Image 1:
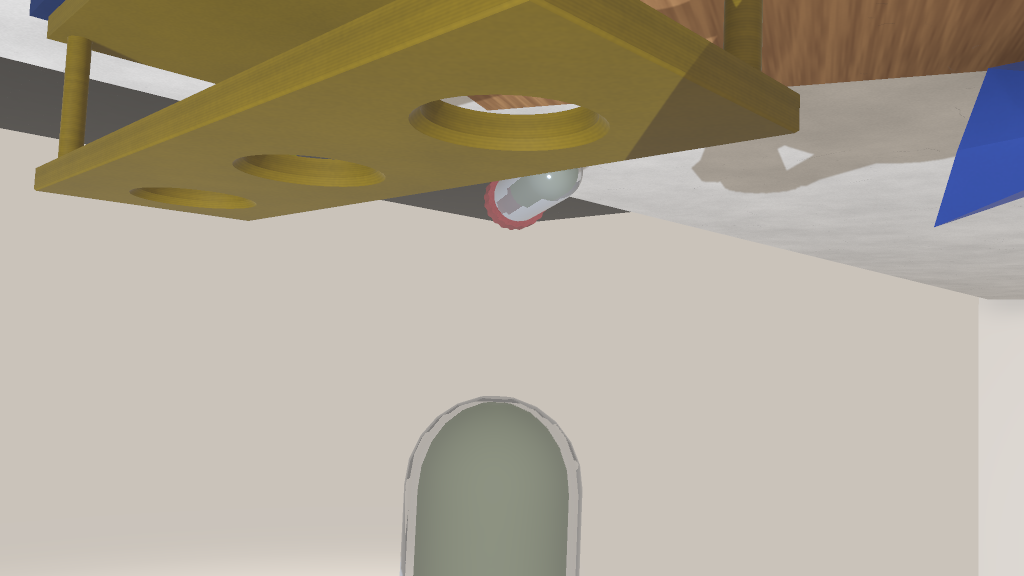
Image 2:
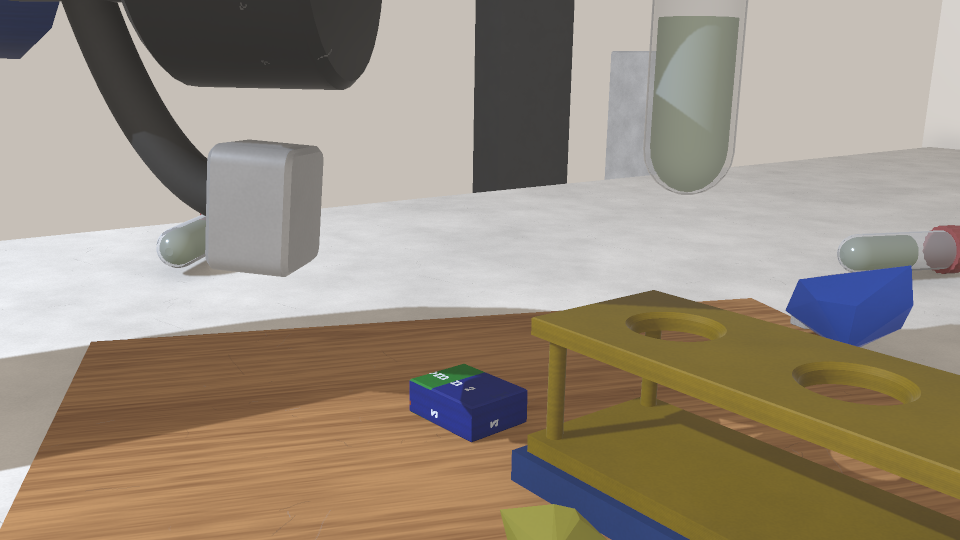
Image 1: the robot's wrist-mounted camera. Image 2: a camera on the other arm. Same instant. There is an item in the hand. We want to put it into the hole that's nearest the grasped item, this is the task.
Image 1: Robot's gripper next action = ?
It's lined up and straight, so slide it straight in.
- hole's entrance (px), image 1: [509, 126]
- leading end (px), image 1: [497, 397]
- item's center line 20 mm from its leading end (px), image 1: [490, 551]
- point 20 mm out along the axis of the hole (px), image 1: [502, 273]
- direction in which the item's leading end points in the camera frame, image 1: [0.04, -1.00, 0.07]
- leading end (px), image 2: [685, 193]
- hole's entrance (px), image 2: [675, 325]
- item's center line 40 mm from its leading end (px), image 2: [697, 36]
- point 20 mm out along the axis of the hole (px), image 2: [680, 254]
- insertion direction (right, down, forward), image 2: [-0.02, 0.97, 0.24]
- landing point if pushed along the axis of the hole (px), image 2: [675, 325]
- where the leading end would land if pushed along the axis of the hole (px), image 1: [509, 126]
